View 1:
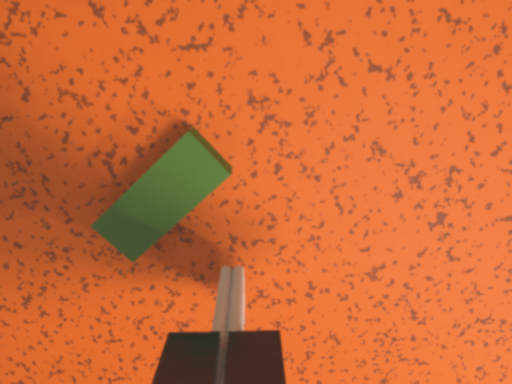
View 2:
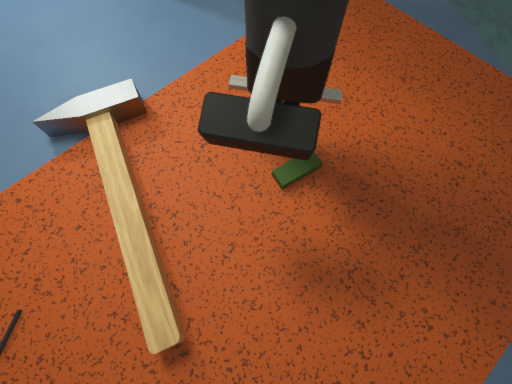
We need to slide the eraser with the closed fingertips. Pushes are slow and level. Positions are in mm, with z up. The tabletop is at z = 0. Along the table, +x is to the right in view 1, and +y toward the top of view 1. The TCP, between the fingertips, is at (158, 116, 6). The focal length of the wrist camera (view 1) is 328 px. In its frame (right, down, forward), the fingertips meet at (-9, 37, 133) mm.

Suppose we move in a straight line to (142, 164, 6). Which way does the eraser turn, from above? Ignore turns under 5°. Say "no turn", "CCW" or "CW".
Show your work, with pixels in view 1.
The push goes from (233, 284) to (185, 169).
In view 1, it goes mostly up.
The center of mass is at (162, 196).
The push's line passes right of the center of mass.
Pushing up, right of the center of mass, turns it counterclockwise.
Answer: CCW

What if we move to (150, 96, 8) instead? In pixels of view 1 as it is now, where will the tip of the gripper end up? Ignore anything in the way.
(214, 327)

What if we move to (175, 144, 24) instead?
(280, 244)
